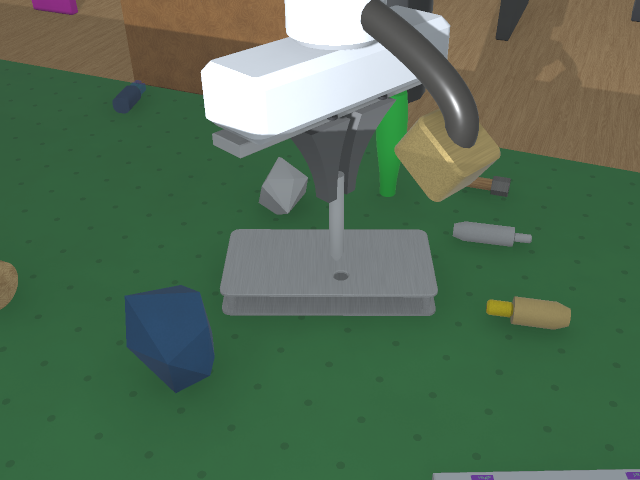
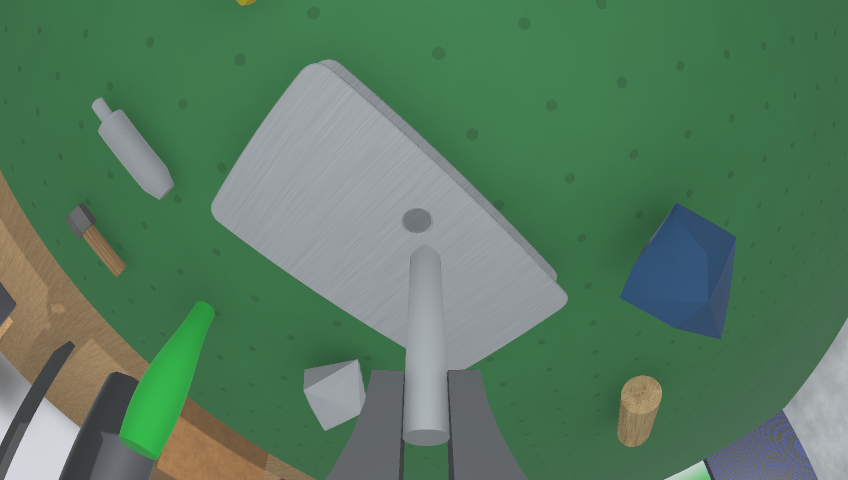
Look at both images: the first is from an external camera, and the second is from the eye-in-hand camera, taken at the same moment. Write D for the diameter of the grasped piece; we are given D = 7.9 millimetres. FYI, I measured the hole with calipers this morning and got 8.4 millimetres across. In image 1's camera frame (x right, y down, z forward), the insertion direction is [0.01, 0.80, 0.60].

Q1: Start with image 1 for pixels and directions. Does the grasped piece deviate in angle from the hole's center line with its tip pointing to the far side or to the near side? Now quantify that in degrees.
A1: Near side, 3°
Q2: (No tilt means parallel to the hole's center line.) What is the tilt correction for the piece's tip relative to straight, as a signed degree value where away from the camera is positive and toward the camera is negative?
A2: +3°
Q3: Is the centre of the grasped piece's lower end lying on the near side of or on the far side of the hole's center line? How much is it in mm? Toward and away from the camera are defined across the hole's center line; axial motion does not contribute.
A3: Near side, 0.4 mm
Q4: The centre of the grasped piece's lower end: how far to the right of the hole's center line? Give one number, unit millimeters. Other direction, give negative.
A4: -2.5
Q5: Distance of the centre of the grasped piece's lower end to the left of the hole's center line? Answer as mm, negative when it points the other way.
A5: 2.5
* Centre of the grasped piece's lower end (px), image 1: [336, 259]
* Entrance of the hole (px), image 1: [340, 275]
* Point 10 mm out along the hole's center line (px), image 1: [341, 261]
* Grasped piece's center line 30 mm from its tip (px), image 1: [336, 212]
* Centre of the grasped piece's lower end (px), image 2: [425, 248]
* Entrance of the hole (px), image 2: [417, 222]
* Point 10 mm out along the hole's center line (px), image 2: [417, 240]
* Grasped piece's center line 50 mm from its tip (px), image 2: [426, 423]
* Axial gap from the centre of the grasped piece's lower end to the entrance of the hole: 11.5 mm
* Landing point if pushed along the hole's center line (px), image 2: [424, 226]
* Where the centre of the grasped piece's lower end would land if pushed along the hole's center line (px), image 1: [336, 275]
